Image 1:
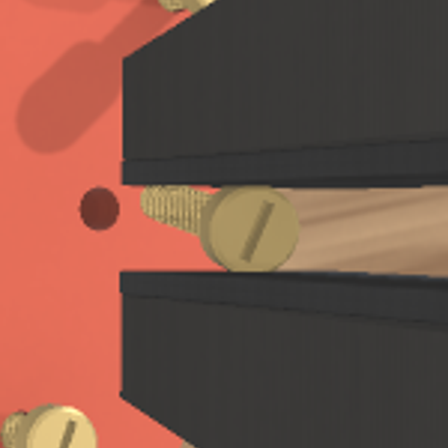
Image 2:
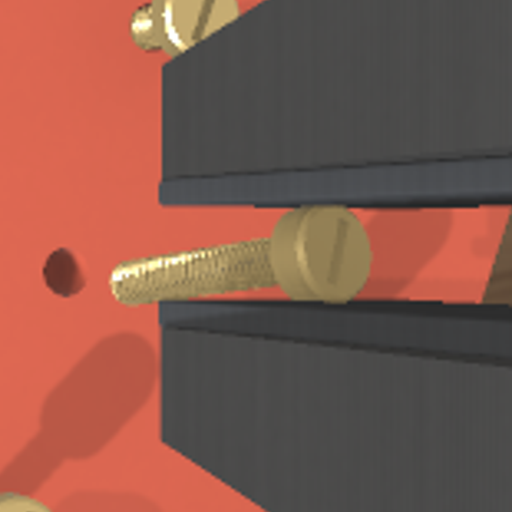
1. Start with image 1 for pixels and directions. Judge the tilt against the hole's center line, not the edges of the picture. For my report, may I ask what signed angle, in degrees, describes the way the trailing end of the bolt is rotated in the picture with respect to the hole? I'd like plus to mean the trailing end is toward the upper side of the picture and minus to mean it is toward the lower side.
-7°
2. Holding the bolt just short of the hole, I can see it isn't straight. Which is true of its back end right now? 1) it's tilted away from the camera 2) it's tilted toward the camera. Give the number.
2
